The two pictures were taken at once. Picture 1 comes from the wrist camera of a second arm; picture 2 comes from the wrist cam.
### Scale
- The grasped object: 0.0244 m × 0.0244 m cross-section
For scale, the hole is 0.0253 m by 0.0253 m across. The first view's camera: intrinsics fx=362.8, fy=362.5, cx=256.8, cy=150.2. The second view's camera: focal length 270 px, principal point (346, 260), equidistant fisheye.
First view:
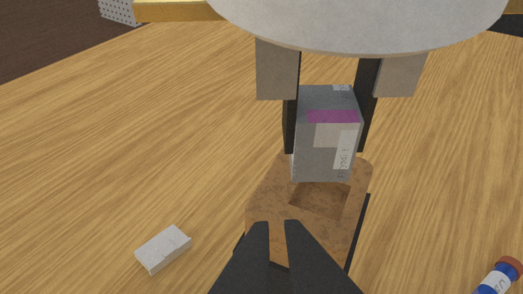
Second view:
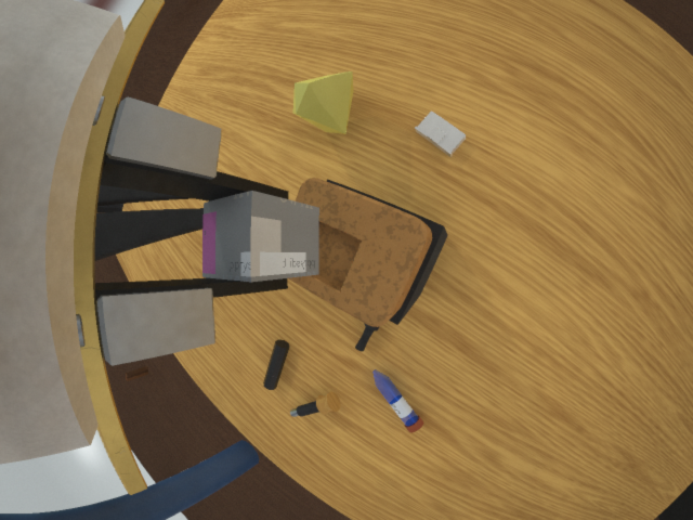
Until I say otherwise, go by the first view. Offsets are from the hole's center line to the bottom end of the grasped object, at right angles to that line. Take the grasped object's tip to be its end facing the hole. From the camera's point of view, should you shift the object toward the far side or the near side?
The far side

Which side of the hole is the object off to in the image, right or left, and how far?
Left, 4.7 mm

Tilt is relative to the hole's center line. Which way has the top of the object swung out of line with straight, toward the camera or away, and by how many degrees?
Toward the camera, 5°

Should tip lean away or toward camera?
toward

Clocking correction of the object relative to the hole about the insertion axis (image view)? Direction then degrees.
CW 25 deg

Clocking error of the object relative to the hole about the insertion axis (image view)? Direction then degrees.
CCW 25 deg
